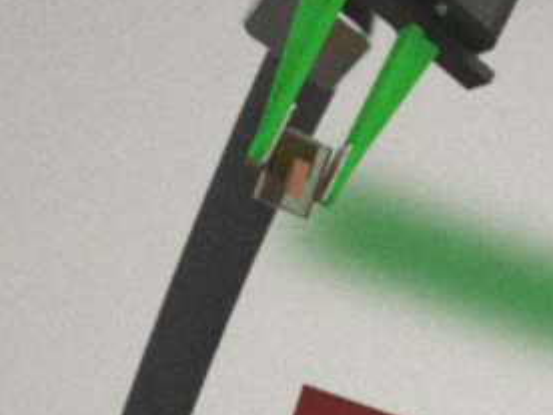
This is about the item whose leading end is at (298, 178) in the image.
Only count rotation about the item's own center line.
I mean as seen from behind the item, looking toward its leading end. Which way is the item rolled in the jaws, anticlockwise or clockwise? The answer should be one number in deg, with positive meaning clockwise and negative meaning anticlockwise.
11
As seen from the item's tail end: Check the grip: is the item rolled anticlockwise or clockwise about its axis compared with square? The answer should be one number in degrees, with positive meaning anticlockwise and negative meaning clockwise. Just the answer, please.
-11
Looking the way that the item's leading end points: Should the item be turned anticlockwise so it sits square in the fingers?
yes
